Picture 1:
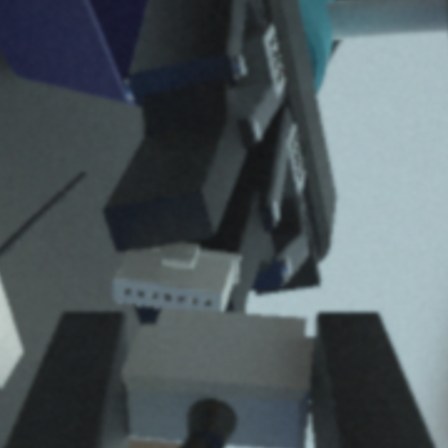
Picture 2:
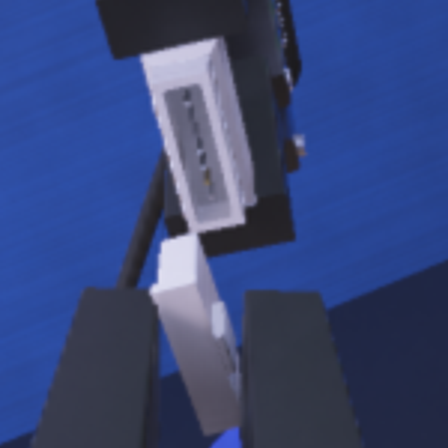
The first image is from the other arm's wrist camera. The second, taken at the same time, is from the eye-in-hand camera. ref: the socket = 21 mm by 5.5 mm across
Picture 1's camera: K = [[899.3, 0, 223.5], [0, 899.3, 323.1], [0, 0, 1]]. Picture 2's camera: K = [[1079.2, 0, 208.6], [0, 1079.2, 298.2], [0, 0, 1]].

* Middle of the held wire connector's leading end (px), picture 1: [167, 297]
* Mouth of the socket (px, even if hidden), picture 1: [234, 333]
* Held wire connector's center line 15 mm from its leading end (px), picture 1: [183, 260]
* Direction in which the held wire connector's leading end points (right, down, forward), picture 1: [-0.15, 0.50, -0.85]
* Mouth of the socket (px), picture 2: [199, 156]
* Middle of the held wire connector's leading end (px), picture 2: [201, 301]
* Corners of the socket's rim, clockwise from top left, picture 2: [161, 91], [200, 82], [233, 217], [197, 224]
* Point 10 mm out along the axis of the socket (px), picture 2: [197, 185]
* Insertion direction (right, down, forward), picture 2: [0.01, -0.51, 0.86]
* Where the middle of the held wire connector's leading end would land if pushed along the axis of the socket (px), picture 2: [203, 246]
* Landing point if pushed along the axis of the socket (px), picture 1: [149, 341]

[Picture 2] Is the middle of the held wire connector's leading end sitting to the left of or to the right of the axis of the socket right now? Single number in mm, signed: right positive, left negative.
1.2

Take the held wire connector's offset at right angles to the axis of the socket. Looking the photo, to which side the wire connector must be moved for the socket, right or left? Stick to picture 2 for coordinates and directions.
Left

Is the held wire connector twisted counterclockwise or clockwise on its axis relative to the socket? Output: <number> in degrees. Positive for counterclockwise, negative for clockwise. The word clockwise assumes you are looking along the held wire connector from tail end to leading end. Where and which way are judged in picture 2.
4

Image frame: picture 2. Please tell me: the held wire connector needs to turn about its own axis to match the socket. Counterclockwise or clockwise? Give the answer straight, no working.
Clockwise

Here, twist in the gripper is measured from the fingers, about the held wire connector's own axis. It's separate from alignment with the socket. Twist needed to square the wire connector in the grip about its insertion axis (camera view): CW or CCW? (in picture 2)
CW

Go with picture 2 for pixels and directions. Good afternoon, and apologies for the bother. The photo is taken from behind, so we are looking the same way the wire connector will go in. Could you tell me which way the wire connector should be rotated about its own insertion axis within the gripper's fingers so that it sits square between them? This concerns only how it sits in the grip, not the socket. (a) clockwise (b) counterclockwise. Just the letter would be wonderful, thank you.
a

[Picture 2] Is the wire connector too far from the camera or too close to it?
Too far from the camera, by 14.5 mm.

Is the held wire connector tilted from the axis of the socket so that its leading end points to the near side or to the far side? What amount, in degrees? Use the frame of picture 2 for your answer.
Far side, 1 deg
